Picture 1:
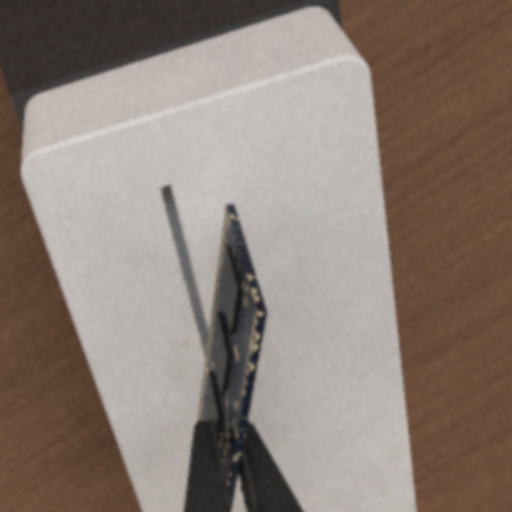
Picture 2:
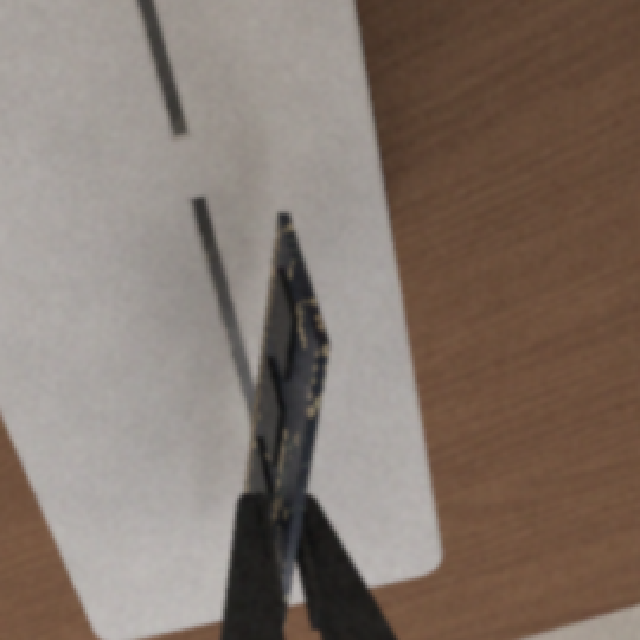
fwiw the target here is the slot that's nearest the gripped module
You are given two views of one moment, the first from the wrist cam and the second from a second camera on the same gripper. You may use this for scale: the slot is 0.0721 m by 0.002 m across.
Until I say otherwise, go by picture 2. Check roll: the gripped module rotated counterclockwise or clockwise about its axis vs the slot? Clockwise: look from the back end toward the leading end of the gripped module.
Clockwise

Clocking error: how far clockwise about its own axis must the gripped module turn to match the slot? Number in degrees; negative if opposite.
-17.8

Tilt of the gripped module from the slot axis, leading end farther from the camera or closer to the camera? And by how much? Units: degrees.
Farther, 2.1 deg

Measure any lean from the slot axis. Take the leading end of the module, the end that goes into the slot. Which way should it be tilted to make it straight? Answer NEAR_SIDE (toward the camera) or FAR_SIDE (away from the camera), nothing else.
NEAR_SIDE

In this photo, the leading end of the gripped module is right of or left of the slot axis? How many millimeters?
0 mm

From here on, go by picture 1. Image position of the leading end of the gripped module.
(208, 359)

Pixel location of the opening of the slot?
(204, 337)

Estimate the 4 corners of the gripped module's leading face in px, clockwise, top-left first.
(224, 210), (233, 210), (195, 476), (189, 476)

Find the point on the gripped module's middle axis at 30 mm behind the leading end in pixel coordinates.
(229, 456)

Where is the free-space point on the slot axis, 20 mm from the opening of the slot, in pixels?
(216, 393)

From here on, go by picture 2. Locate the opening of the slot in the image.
(249, 393)

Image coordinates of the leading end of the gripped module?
(256, 422)

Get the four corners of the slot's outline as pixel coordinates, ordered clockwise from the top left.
(193, 207), (206, 203), (295, 544), (284, 546)

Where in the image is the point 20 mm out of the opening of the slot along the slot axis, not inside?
(265, 471)

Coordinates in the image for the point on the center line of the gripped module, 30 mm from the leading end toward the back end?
(282, 546)

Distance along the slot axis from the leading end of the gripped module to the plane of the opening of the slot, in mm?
8 mm

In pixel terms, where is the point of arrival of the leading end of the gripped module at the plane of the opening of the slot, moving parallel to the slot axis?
(250, 393)

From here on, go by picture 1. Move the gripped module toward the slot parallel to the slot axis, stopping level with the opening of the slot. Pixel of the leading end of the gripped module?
(204, 337)
